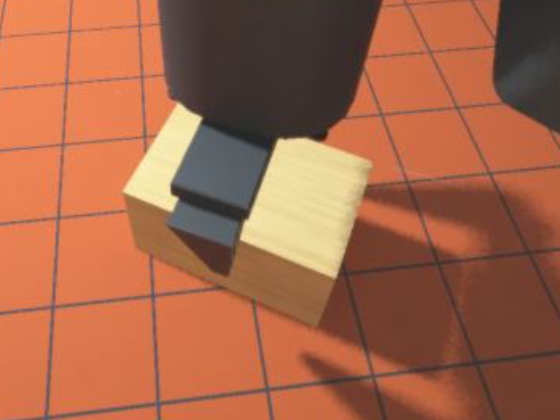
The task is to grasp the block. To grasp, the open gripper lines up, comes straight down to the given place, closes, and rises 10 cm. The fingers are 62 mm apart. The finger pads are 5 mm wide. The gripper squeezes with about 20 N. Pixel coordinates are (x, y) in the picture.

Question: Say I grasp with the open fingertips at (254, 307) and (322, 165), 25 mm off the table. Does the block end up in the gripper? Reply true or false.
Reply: true
